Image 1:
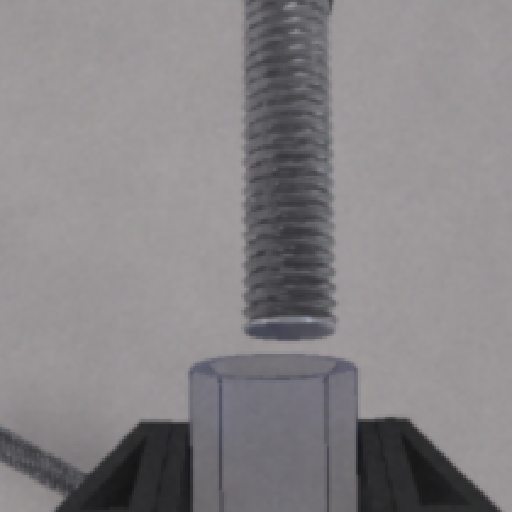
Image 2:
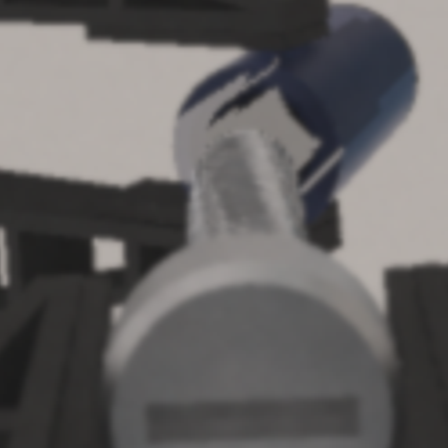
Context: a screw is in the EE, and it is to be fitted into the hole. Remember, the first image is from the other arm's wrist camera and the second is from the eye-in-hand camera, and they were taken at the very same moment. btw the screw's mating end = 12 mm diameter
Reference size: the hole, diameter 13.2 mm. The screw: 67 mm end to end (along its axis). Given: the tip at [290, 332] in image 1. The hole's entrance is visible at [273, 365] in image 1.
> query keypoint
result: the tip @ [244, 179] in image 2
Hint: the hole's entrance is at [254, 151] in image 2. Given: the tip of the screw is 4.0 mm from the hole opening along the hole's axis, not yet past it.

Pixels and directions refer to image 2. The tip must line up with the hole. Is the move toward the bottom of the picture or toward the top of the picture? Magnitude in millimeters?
2.2 mm up
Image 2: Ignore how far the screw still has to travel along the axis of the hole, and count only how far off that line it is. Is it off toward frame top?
No
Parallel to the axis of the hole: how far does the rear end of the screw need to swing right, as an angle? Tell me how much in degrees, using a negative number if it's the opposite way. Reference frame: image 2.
-18
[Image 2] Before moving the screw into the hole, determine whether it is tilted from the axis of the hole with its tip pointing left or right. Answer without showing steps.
Left
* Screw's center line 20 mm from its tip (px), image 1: [288, 177]
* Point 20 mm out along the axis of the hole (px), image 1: [270, 201]
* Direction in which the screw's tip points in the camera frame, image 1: [0.01, 0.94, -0.34]
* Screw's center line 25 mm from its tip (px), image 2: [246, 245]
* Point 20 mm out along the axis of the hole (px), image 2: [196, 198]
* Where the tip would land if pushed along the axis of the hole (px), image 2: [255, 170]
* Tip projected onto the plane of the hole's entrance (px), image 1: [290, 365]
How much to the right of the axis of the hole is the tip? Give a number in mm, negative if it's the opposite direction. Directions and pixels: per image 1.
2.2
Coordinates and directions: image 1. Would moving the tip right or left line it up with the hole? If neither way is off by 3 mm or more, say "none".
none
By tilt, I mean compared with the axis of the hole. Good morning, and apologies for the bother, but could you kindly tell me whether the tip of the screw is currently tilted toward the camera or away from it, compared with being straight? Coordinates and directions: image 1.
Toward
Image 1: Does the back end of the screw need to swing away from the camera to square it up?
No
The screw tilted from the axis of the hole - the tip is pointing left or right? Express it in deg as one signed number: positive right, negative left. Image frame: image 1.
0
